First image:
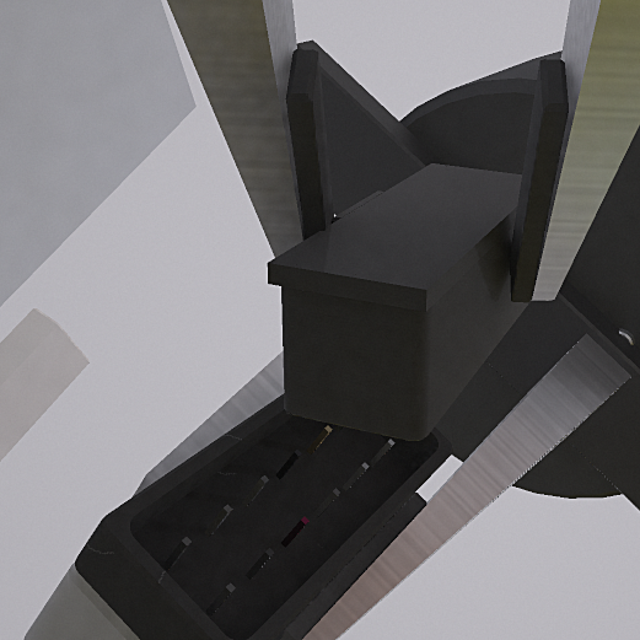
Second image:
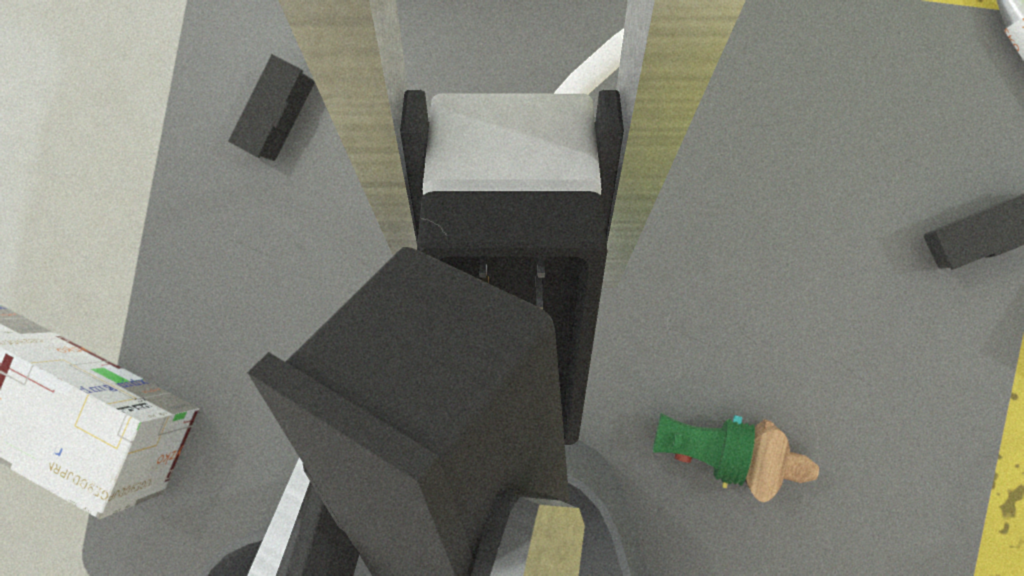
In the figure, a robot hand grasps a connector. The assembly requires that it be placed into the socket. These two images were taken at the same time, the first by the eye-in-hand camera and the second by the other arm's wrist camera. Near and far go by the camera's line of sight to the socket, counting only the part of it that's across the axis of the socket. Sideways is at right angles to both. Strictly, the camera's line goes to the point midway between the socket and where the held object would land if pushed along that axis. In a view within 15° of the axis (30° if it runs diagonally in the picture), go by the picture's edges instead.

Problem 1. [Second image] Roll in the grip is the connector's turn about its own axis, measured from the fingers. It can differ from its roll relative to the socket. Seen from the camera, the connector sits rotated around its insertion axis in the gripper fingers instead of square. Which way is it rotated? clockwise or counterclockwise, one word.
clockwise

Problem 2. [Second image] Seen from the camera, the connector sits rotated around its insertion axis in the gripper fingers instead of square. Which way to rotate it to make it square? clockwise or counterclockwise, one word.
counterclockwise

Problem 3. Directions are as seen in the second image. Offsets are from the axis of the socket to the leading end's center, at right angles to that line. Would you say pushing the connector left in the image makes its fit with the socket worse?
Yes

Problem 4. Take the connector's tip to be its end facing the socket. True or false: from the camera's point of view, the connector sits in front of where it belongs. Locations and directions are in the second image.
True

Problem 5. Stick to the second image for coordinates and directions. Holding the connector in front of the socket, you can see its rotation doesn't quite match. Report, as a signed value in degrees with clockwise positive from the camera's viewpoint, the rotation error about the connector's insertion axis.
-6.6 degrees

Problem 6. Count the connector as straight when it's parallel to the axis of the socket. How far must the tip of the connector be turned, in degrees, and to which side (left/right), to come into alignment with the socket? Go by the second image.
34.7 degrees, left

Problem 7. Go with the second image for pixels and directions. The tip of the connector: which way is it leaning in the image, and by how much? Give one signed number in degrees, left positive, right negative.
-34.7°
